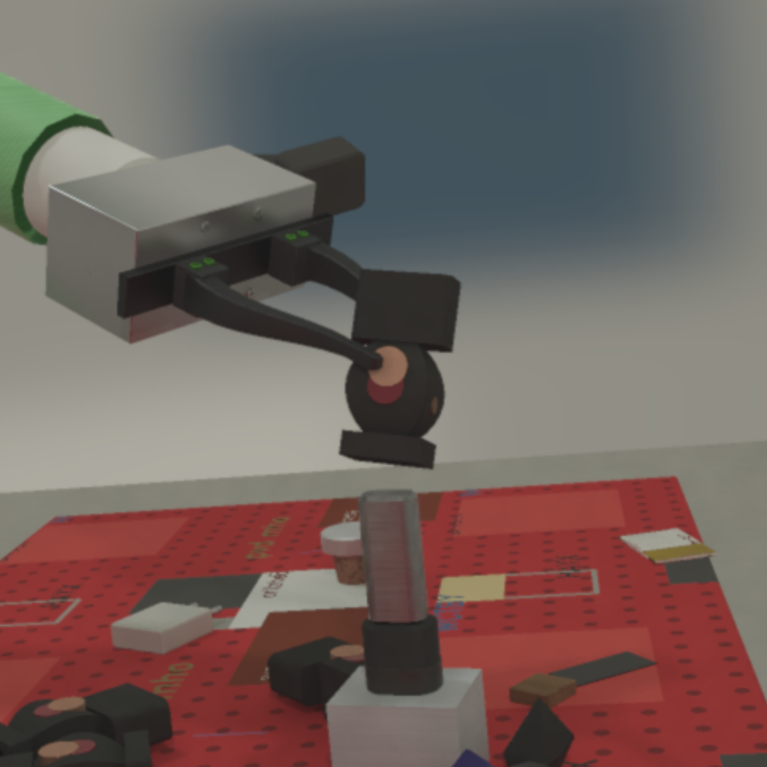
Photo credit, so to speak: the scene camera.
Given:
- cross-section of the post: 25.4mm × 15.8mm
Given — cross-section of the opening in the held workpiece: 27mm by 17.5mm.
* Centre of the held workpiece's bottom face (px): [386, 462]
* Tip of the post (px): [387, 492]
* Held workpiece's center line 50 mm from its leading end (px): [401, 346]
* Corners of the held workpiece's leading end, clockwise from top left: [337, 454], [418, 463], [434, 469], [355, 461]
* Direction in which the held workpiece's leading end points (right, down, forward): [-0.13, 0.98, -0.13]
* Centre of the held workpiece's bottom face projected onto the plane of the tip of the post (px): [389, 490]
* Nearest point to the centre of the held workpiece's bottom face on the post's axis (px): [384, 464]

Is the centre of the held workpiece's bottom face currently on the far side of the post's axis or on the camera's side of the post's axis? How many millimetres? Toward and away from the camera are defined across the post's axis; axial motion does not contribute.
Can't tell exactly from this view: somewhere between 4.0 mm to the camera's side and 10.0 mm to the far side. I'd look again from closer, or from another side.

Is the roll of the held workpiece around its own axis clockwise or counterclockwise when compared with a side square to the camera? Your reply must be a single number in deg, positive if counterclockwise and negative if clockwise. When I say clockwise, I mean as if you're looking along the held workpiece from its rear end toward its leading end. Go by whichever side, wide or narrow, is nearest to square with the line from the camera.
-17

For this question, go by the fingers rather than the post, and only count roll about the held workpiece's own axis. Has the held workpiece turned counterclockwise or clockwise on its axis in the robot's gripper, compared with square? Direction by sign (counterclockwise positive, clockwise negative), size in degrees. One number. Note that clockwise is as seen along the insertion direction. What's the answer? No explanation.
25

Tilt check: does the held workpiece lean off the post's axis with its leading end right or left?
Left

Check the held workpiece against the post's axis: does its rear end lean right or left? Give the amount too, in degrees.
Right, 13°

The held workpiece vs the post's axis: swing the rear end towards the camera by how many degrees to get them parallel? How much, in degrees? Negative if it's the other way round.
16

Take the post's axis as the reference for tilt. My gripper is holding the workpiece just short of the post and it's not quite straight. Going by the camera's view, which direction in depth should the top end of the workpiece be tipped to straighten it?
Toward the camera
